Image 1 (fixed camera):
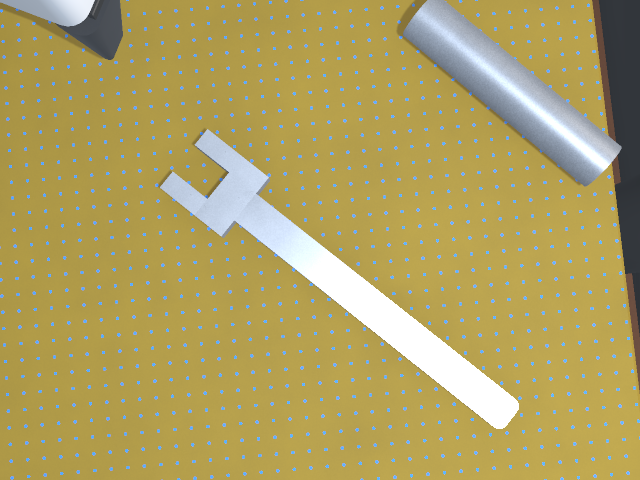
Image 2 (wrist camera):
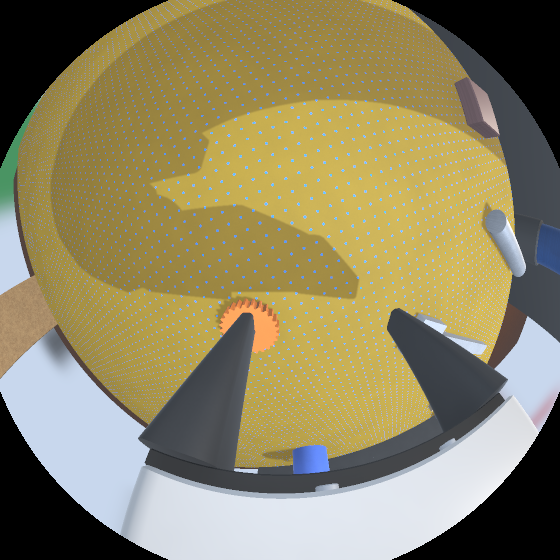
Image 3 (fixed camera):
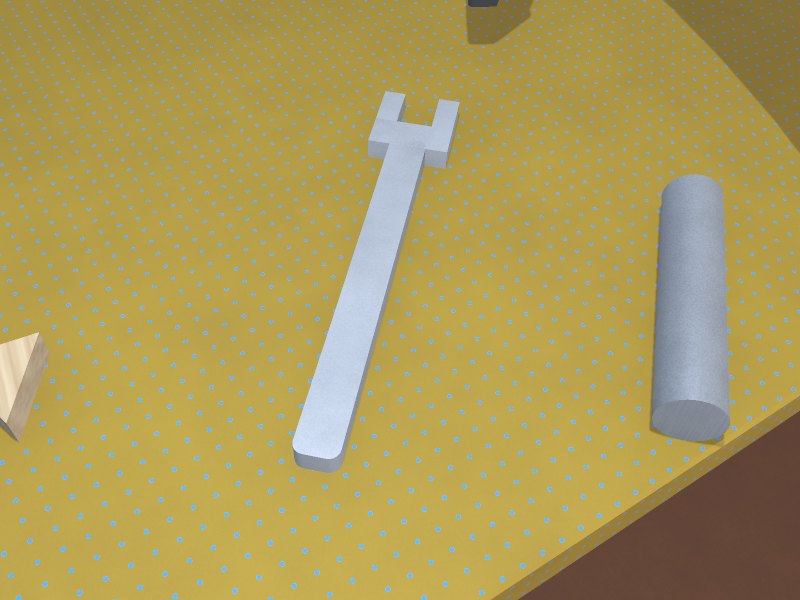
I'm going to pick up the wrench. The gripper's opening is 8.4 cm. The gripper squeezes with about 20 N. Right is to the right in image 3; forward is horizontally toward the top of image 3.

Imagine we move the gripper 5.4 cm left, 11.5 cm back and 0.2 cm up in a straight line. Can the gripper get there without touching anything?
Yes.
